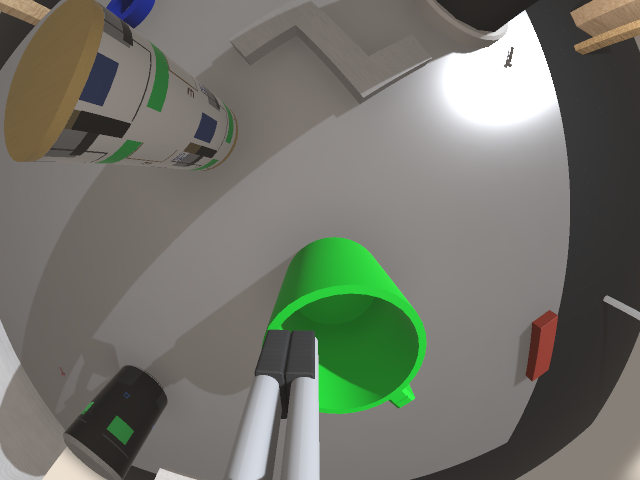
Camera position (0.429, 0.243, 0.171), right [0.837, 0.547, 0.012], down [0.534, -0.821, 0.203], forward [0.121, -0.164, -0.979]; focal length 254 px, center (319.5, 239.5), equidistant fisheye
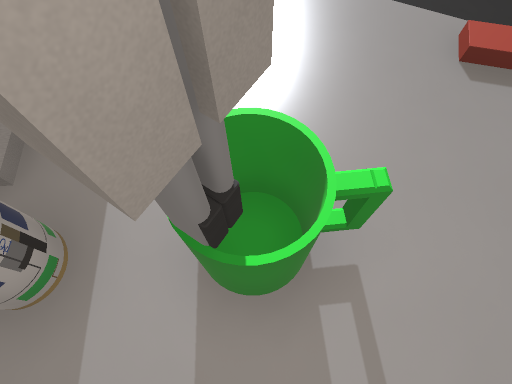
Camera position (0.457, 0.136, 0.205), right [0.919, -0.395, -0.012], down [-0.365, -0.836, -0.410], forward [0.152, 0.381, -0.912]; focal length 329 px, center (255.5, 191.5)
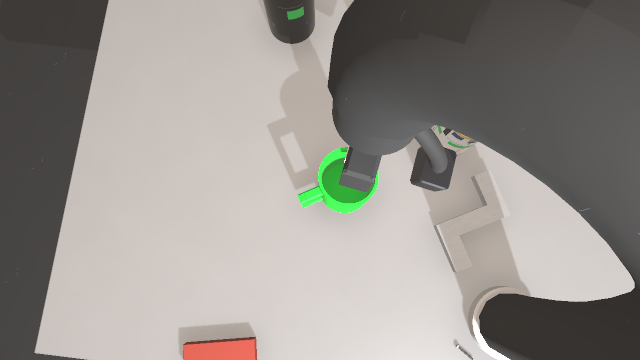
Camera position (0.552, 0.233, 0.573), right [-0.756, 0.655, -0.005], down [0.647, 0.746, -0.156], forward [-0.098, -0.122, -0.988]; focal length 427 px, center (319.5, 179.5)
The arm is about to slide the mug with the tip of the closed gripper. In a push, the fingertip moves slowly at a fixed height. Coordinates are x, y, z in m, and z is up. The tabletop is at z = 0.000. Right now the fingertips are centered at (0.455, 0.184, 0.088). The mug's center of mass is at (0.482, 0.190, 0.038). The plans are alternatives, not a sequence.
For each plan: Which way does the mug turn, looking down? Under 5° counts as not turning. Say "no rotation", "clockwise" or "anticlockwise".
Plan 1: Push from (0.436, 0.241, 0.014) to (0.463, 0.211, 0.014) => no rotation
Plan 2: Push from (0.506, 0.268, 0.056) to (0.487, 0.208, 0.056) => no rotation
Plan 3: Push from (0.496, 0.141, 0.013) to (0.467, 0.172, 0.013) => clockwise
